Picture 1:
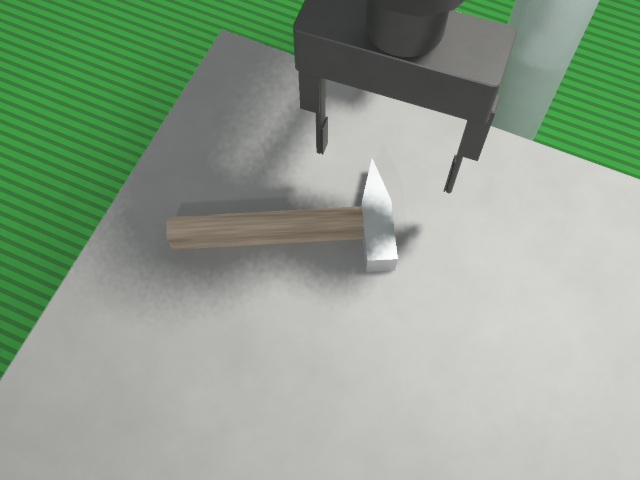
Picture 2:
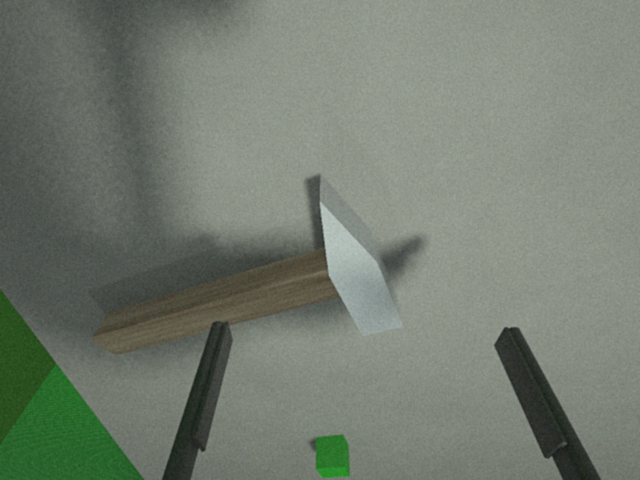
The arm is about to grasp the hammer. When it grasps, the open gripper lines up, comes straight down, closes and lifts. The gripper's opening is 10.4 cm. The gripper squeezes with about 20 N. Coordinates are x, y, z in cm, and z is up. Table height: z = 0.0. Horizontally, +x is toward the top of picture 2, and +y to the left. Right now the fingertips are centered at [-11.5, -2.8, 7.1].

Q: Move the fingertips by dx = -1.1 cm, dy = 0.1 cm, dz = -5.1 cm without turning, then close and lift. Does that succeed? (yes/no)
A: yes

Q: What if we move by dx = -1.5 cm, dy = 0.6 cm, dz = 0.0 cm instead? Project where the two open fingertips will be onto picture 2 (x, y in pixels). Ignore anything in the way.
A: [222, 351] and [471, 356]

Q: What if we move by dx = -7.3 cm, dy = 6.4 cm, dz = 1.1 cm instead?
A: [124, 435] and [331, 440]

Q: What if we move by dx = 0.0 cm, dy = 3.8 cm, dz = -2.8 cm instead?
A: [160, 277] and [388, 282]

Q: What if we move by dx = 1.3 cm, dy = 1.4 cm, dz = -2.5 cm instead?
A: [205, 262] and [451, 267]

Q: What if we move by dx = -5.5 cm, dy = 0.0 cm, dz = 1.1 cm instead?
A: [246, 422] and [468, 426]

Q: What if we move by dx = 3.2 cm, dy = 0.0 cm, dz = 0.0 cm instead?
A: [214, 271] and [531, 277]

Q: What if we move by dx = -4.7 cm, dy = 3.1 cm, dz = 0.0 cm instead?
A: [183, 388] and [400, 392]
